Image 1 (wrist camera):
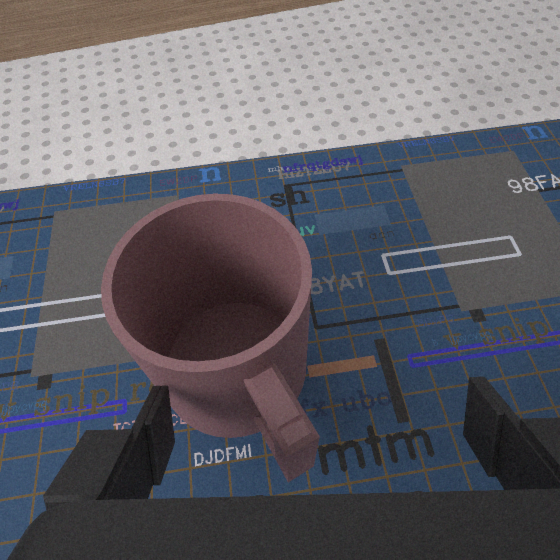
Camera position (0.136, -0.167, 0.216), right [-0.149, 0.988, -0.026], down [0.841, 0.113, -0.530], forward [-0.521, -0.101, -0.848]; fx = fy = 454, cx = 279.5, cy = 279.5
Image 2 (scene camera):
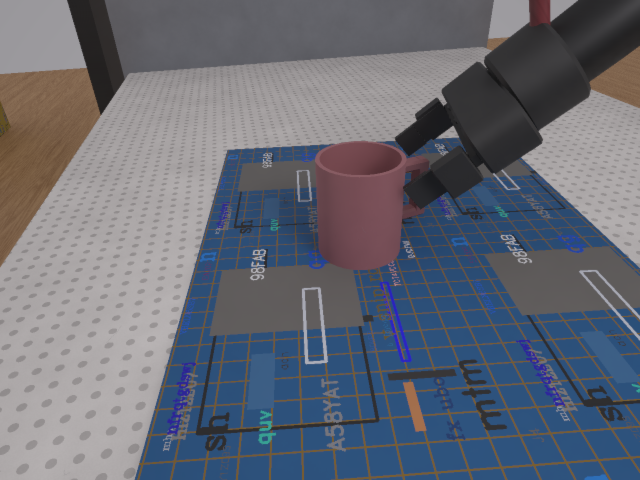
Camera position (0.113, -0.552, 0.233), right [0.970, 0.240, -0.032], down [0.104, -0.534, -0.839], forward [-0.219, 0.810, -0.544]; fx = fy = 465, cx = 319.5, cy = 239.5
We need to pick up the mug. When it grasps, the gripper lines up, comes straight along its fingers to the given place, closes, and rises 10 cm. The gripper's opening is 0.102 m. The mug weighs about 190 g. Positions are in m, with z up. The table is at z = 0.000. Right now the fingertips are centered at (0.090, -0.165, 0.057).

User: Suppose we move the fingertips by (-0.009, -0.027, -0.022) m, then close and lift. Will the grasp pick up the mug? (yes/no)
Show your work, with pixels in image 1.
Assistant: Open fingertips: (126, 397) and (378, 390)
Their height above the table: 0.036 m
Way in: clear.
The fingers overlap it by 0.046 m from their tips.
Width at the pads: 0.011 m
Once gripped, the pads press on it head-on.
Weight: about 190 g
Center of mass: (231, 343)
The pads can hold that.
Answer: yes

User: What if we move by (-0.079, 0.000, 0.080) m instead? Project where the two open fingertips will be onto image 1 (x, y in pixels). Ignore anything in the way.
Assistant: (183, 67) and (537, 54)

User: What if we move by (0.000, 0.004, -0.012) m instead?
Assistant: (189, 424) and (465, 417)
